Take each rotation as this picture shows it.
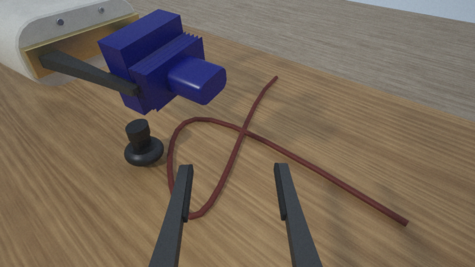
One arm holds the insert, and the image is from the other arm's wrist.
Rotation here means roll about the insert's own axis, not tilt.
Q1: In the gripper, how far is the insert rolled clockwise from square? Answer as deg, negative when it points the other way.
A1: -7
